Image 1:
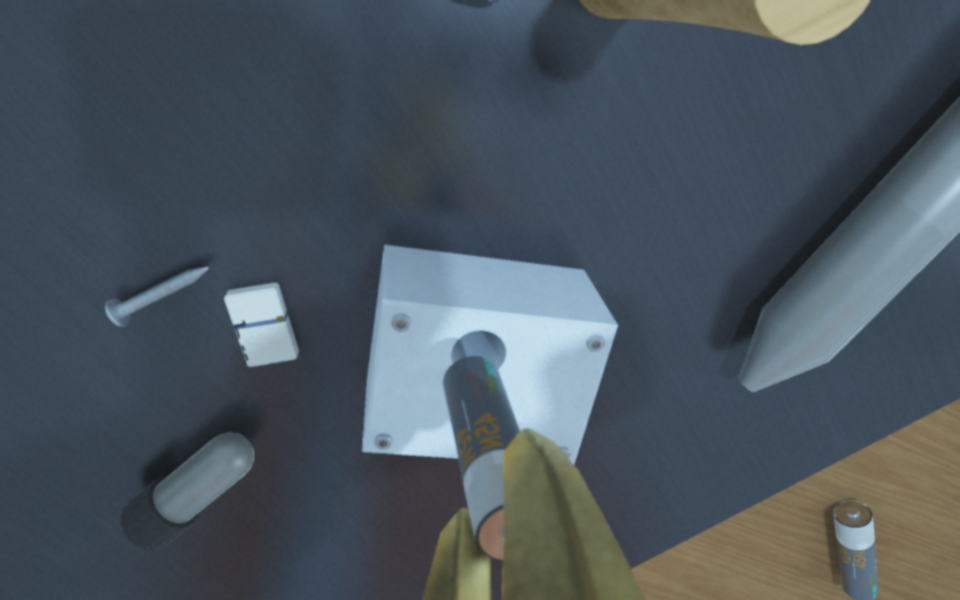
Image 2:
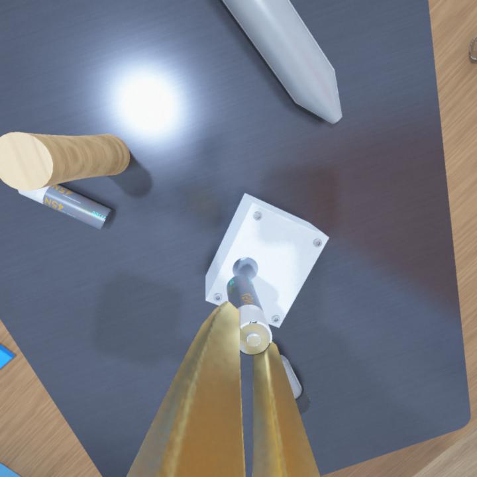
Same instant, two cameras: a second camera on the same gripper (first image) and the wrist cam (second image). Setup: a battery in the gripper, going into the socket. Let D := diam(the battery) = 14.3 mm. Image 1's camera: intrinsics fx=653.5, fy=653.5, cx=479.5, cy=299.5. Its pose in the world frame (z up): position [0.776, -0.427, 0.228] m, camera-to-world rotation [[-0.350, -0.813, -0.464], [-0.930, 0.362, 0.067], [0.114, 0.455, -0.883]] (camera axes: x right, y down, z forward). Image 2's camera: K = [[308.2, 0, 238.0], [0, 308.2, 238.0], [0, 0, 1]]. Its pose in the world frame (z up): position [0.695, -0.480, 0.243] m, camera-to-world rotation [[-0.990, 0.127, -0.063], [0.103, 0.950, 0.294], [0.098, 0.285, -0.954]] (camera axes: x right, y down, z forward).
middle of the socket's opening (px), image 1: (478, 354)
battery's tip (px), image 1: (471, 380)
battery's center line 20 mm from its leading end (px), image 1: (485, 429)
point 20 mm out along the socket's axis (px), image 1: (488, 397)
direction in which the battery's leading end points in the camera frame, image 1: [-0.17, -0.44, 0.88]
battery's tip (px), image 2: (239, 287)
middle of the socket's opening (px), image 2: (245, 269)
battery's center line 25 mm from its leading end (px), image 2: (245, 308)
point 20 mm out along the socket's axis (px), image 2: (249, 283)
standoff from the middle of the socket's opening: 0.0183 m
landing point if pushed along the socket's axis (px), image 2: (236, 273)
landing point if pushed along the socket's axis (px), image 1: (464, 341)

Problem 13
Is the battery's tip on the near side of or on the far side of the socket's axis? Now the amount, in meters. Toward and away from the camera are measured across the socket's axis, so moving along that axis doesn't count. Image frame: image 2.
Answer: 0.0014 m to the far side

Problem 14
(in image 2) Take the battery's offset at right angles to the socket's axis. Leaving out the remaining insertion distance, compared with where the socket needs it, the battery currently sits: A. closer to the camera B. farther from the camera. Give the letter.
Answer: B

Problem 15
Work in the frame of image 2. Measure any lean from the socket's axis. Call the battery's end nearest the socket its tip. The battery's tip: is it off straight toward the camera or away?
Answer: Away, by 3.2°.

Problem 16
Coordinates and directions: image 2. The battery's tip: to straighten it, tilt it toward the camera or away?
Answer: Toward, by 3.2°.
